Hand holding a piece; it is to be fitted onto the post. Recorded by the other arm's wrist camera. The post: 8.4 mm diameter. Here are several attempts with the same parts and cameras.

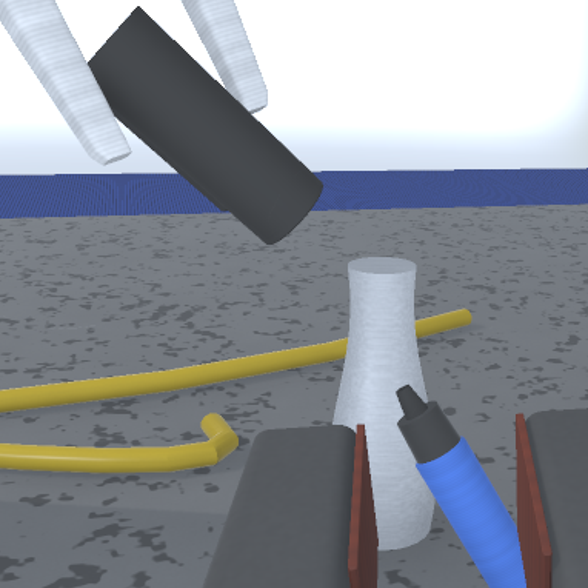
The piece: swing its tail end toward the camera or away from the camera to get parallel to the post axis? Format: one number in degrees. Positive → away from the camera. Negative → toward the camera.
12
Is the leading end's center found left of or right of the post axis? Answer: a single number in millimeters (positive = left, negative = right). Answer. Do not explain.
0
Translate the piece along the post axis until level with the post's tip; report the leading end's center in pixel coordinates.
(398, 387)
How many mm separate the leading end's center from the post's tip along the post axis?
32 mm

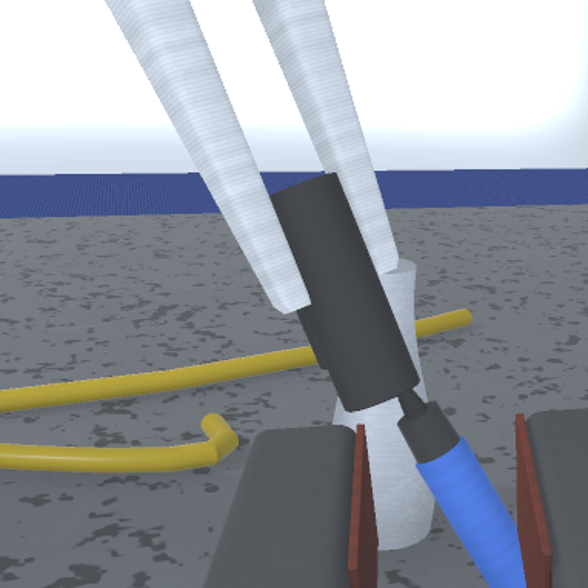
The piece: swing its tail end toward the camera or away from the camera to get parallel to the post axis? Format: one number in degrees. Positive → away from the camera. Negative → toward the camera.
-4
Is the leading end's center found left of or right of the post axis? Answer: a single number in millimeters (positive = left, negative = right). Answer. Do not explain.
3
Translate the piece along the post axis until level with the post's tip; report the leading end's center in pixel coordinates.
(386, 402)
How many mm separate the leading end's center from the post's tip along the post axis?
1 mm

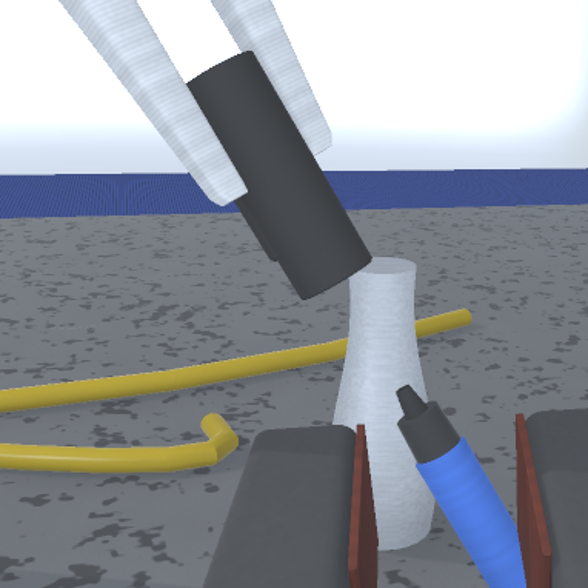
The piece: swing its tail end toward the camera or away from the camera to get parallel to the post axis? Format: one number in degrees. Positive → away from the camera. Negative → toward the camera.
0
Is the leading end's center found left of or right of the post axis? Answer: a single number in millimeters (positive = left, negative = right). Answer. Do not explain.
0
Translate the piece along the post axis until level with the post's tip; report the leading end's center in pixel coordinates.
(402, 388)
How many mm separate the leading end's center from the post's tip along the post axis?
20 mm

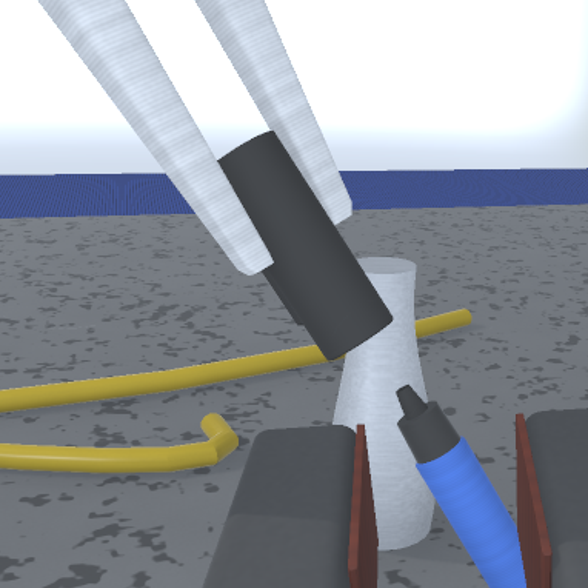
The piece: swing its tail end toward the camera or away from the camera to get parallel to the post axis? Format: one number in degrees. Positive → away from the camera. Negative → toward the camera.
-4
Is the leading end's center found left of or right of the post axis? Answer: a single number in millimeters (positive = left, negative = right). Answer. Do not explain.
2
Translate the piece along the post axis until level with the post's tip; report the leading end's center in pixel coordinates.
(390, 389)
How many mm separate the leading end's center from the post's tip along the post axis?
10 mm

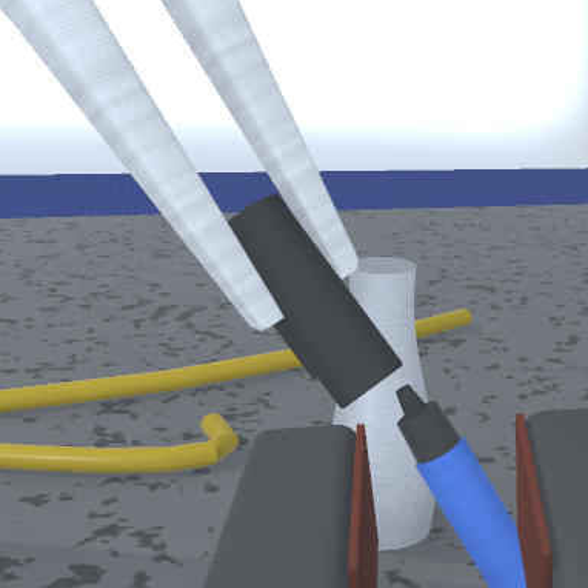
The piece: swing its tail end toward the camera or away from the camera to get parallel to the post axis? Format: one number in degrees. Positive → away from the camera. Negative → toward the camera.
-11
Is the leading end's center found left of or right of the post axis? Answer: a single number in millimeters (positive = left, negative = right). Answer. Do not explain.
4
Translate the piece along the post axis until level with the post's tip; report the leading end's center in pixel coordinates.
(377, 394)
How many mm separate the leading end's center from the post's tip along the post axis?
1 mm

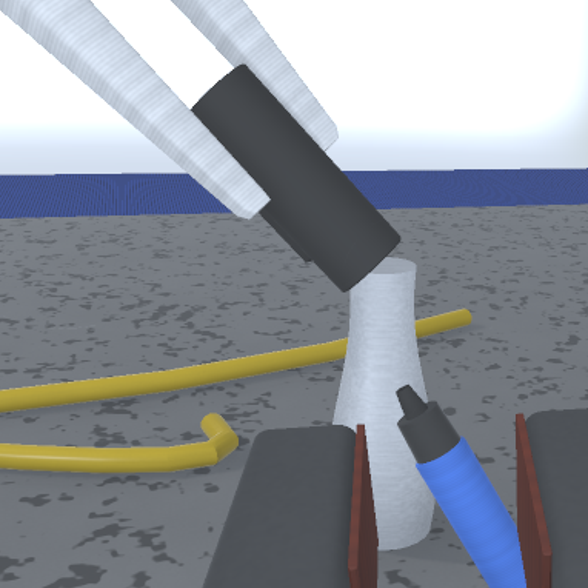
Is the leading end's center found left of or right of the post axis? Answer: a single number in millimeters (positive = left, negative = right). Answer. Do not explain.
-6
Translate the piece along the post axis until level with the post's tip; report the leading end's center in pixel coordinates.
(431, 366)
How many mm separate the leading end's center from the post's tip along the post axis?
19 mm

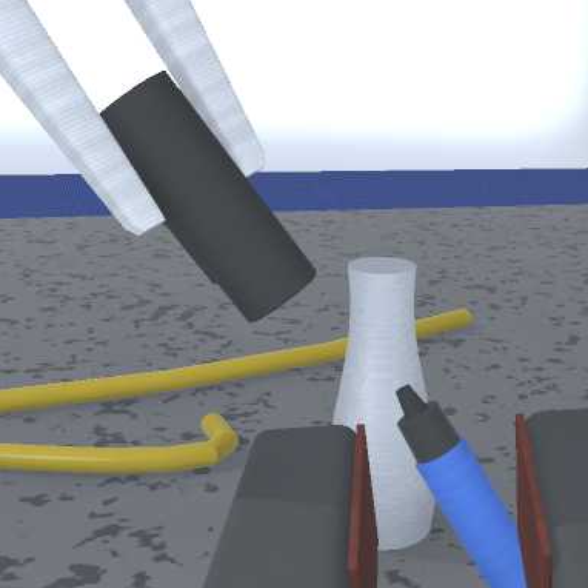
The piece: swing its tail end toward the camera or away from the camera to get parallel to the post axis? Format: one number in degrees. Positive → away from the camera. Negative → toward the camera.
3
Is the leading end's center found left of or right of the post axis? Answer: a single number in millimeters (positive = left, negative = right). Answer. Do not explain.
8
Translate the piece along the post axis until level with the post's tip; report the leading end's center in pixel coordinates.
(359, 420)
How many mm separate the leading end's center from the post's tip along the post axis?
22 mm

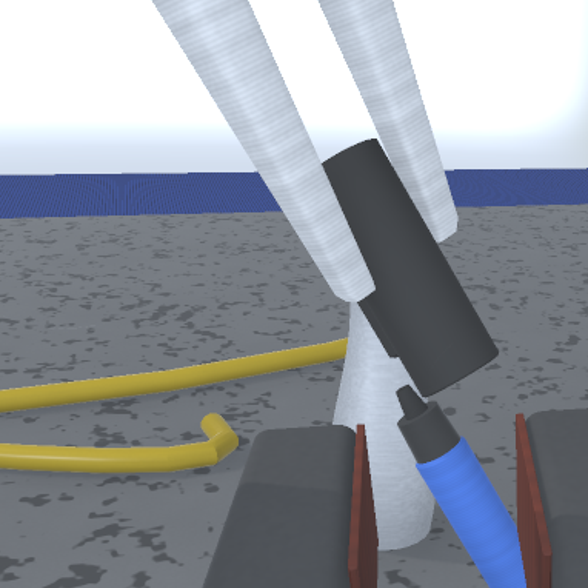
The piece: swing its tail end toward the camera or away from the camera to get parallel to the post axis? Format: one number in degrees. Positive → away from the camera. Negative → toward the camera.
-9
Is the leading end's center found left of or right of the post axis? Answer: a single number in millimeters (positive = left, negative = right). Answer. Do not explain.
-9
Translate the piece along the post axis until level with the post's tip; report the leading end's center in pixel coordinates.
(465, 382)
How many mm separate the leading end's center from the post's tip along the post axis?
1 mm
